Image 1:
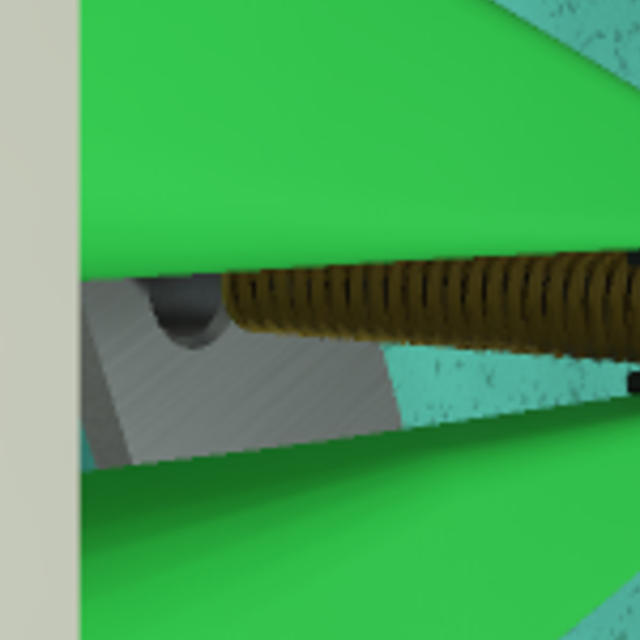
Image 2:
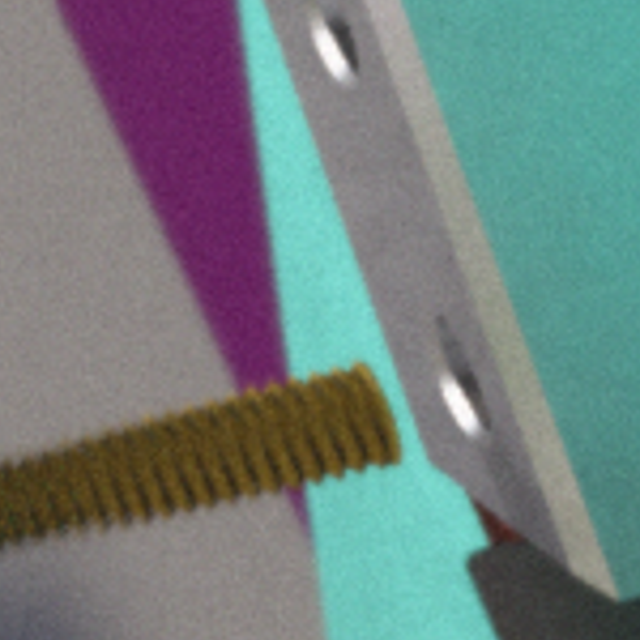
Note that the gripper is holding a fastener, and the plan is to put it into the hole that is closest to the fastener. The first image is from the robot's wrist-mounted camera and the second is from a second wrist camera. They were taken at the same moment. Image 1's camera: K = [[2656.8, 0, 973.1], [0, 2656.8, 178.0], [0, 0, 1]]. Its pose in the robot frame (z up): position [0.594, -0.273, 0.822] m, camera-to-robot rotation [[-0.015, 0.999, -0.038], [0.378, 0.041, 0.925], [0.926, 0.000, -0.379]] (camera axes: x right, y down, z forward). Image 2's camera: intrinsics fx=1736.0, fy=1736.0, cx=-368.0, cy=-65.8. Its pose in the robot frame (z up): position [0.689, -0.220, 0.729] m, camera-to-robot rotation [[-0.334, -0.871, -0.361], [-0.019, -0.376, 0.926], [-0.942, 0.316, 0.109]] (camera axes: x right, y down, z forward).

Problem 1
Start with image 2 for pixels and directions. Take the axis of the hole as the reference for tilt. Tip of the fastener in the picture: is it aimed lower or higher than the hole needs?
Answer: lower

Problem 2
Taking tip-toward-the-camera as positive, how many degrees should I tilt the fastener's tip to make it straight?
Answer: 2 degrees

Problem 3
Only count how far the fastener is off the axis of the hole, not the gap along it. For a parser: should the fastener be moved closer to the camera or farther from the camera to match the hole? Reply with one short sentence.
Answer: It should be moved farther from the camera.

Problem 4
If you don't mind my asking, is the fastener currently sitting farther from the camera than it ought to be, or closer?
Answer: closer

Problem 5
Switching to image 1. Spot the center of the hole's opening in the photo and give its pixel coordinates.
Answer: (195, 276)

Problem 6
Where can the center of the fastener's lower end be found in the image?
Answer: (252, 277)

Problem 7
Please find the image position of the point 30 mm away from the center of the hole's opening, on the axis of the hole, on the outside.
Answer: (552, 282)

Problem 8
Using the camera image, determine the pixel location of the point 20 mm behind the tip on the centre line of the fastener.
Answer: (491, 295)

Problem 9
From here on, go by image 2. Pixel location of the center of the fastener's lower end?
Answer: (381, 412)

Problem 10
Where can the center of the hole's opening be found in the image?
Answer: (455, 376)

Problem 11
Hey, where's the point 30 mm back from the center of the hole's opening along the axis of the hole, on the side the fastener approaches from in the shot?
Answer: (59, 490)

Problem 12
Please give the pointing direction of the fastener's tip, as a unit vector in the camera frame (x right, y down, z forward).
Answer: [0.96, -0.27, -0.10]

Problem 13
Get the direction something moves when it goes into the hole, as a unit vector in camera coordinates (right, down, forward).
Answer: [0.94, -0.32, -0.11]

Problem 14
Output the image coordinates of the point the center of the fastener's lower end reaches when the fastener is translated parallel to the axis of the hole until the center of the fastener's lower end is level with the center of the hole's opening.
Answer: (464, 388)

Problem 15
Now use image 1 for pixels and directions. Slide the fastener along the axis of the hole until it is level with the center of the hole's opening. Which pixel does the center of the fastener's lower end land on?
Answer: (182, 276)
